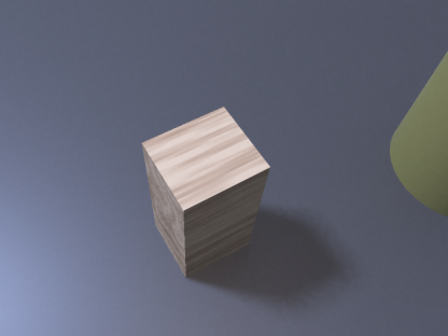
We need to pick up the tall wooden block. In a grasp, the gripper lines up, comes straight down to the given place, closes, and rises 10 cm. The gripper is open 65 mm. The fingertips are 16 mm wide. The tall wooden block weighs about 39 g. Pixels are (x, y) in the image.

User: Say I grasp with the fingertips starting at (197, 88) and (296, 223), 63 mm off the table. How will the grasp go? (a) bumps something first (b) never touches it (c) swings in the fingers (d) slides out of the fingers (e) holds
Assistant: e
